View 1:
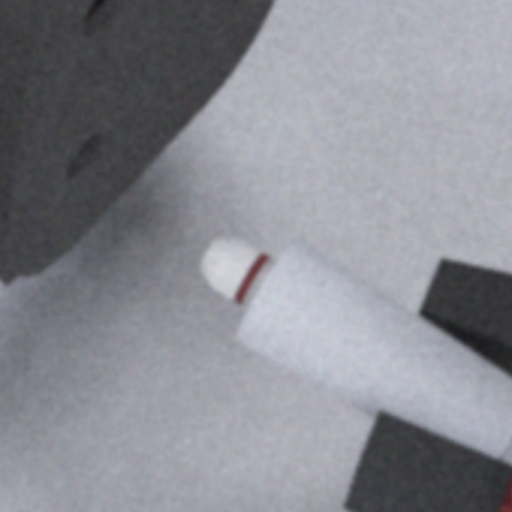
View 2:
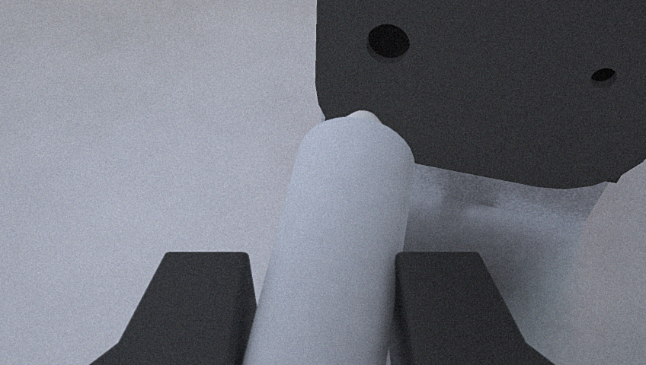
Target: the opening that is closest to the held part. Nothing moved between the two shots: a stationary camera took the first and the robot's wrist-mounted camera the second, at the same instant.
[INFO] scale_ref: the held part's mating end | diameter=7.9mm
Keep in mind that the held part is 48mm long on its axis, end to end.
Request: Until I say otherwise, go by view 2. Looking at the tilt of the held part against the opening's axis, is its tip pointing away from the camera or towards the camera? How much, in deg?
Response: away, 1°
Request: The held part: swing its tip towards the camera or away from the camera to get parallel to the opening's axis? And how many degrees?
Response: towards, 1°
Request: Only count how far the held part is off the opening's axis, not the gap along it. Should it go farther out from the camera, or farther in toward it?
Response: Farther in toward the camera, 1.4 mm.
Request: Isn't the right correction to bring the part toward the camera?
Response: Yes
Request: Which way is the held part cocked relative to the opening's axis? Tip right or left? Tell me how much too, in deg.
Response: left, 4°
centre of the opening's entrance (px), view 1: (83, 156)
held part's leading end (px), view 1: (210, 253)
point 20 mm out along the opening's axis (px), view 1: (195, 237)
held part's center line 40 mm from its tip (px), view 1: (462, 408)
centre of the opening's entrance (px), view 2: (387, 44)
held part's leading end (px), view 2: (363, 123)
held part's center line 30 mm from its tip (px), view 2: (331, 280)
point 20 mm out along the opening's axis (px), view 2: (367, 106)
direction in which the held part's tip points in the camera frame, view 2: [0.18, -0.69, 0.71]
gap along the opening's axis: 22.7 mm
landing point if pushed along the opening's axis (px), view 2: (386, 51)
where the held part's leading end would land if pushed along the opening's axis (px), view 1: (82, 161)
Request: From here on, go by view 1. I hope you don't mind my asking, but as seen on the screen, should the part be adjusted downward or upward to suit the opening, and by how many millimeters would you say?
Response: Upward, 0.7 mm
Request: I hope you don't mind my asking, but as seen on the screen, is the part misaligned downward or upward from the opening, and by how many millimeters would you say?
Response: Downward, 0.7 mm
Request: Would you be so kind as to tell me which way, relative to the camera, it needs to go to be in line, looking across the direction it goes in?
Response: Toward the camera
